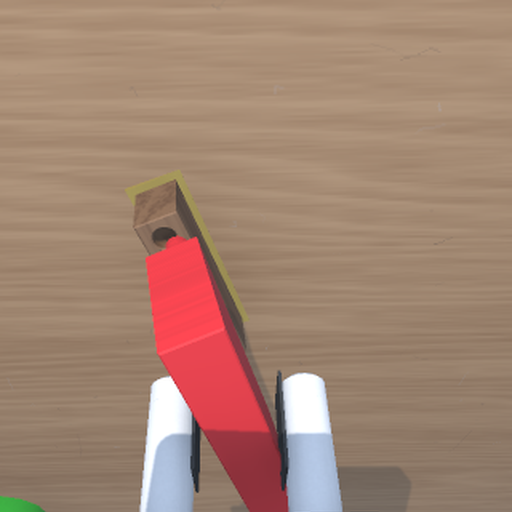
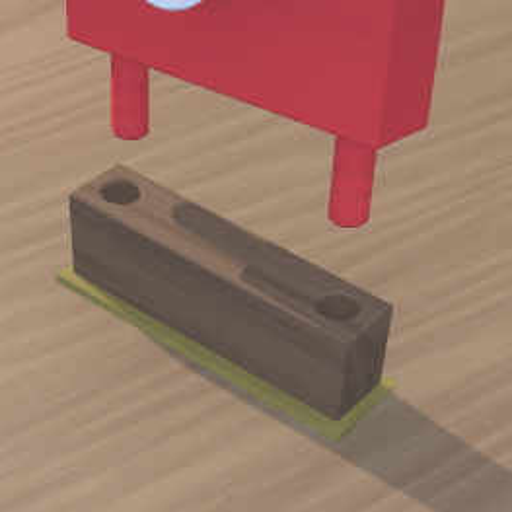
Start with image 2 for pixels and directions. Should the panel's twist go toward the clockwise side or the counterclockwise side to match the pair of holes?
counterclockwise
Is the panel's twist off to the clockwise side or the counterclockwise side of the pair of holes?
clockwise
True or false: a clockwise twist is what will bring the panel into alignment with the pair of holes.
False
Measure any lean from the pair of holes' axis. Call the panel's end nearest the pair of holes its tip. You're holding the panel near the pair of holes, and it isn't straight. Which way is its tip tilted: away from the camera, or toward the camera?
toward
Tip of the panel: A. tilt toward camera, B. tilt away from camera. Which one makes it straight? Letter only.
B
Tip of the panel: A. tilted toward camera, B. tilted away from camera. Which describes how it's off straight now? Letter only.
A
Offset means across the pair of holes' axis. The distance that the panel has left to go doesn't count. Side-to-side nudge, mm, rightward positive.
-1 mm
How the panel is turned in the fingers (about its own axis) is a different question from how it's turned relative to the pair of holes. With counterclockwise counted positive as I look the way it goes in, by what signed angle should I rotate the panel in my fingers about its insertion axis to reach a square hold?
-17°
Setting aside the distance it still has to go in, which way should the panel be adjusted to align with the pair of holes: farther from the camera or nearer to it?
Nearer
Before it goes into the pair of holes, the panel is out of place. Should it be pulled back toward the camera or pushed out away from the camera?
Pulled back
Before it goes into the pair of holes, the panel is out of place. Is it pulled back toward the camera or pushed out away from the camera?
Pushed out
